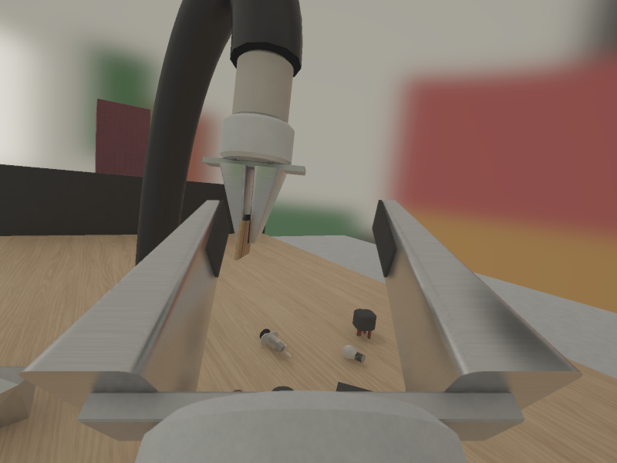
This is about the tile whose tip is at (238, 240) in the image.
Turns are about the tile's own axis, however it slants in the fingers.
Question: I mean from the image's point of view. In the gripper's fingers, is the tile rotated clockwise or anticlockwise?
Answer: clockwise
